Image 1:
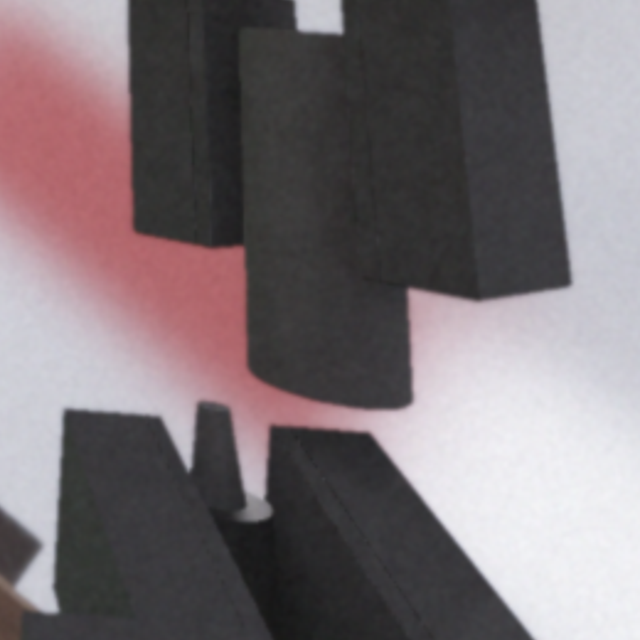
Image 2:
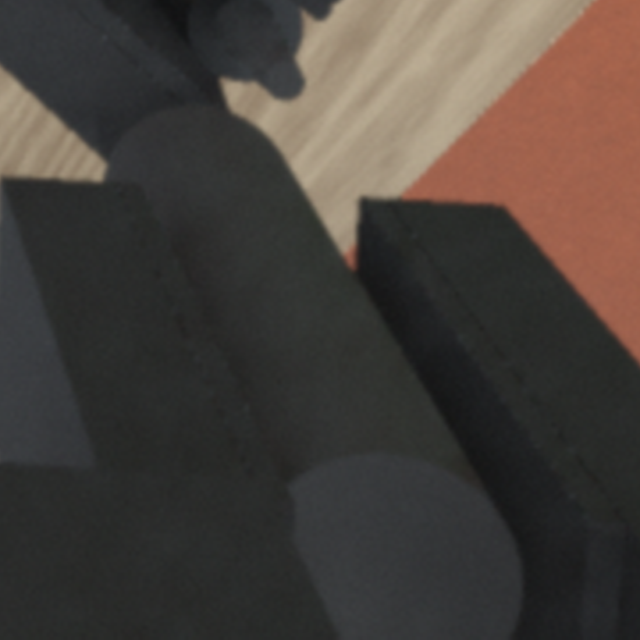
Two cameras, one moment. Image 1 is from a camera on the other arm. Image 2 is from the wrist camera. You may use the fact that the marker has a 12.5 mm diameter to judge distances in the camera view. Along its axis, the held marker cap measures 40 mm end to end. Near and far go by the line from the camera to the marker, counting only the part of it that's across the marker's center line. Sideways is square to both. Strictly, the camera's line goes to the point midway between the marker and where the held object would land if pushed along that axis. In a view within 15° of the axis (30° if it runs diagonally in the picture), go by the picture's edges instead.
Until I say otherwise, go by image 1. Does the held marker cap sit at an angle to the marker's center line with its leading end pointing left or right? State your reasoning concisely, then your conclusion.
Leading end at (327,384)
30 mm back along its center line: (318,113)
If it were straight, that would be at (309,112)
The difference has a component of 8.6 px right
At about 9.27 px/mm, that's 8.6 / 9.27 = 0.9 mm
Its back end leans asin(0.9 / 30) = 2° that way, so its leading end points left
Final answer: Left

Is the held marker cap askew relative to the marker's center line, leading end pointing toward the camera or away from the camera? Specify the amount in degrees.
1° away

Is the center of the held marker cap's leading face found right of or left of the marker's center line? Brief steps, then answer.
Leading end at (327,384), marker at (213,405)
Gap along the axis ≈ 3.5 mm
Pushed straight on, it lands at (329,418)
Its miss has a component of 118.8 px right
Scale that way ≈ 9.78 px/mm
Offset = 118.8 / 9.78 = 12.1 mm
Final answer: Right
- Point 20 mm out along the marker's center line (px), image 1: (205,221)
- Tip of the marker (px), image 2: (284,81)
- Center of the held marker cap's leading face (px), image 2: (196,193)
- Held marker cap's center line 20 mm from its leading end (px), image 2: (275,355)
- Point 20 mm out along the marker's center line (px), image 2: (386,222)
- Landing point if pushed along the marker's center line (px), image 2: (183,169)
